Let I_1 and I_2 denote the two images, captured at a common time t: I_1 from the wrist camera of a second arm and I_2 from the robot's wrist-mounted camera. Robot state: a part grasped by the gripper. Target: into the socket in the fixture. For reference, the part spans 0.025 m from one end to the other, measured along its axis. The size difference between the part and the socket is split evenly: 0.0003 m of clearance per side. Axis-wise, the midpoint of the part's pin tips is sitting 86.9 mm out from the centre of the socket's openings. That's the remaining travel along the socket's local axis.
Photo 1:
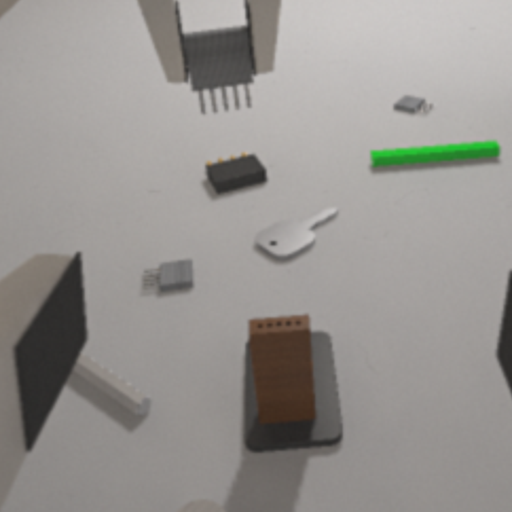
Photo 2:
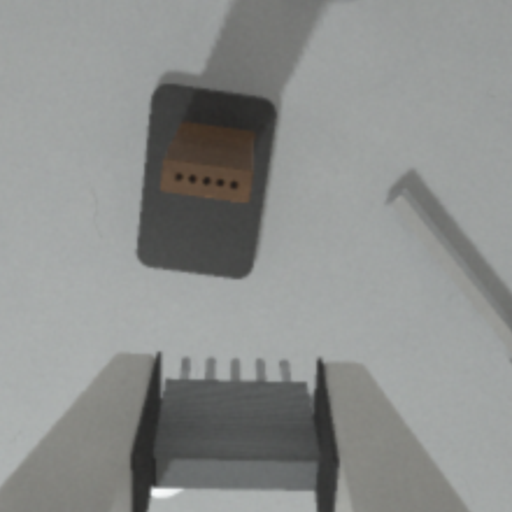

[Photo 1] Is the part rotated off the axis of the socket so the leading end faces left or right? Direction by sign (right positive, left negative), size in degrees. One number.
2
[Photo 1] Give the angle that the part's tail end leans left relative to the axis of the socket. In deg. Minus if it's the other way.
2
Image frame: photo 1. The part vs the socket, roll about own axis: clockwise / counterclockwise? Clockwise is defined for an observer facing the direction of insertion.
counterclockwise
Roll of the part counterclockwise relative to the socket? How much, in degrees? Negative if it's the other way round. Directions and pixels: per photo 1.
6
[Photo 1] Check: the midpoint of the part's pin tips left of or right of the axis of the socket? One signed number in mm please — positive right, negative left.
-9.7
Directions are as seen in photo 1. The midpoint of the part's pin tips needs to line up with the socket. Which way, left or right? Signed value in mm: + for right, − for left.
9.7
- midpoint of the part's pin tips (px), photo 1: (226, 110)
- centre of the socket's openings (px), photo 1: (279, 324)
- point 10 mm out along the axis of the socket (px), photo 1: (277, 303)
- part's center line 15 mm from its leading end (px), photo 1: (219, 65)
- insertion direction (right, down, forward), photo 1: [0.05, 0.87, 0.50]
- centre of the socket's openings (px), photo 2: (206, 181)
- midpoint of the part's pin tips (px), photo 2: (235, 362)
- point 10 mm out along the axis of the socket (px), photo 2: (204, 192)
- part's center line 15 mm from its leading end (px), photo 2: (236, 421)
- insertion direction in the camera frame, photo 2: [0.00, -0.36, 0.93]
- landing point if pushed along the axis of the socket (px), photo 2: (244, 191)
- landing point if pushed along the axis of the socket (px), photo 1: (252, 323)
